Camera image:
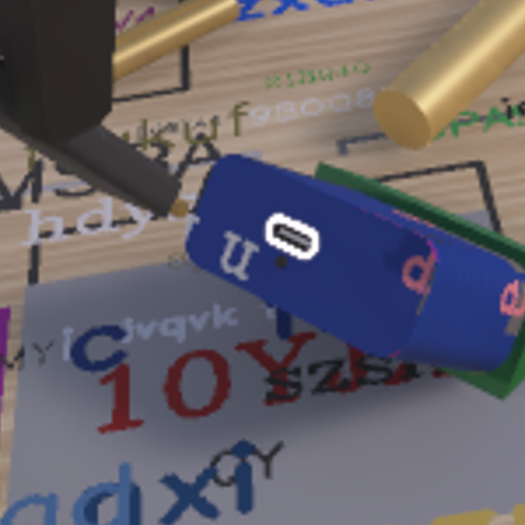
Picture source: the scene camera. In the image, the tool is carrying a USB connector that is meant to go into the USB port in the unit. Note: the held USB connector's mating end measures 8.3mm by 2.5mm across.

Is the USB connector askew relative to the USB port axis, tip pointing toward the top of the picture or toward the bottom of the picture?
down

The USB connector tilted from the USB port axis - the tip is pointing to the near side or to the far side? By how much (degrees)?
far side, 1 degree
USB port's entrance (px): (292, 236)
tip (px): (168, 204)
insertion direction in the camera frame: [0.53, 0.18, 0.83]
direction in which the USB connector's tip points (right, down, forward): [0.45, 0.39, 0.80]
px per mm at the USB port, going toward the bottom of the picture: 6.6
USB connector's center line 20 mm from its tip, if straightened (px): (68, 179)
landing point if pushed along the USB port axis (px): (289, 234)
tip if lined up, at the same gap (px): (171, 206)
